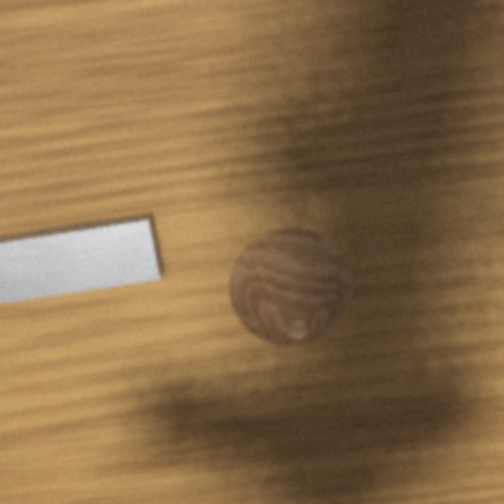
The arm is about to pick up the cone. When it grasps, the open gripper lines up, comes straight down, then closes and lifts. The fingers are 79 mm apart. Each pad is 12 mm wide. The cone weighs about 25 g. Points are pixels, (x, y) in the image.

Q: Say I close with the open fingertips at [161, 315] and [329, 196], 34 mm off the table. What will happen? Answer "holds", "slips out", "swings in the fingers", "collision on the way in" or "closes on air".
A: closes on air
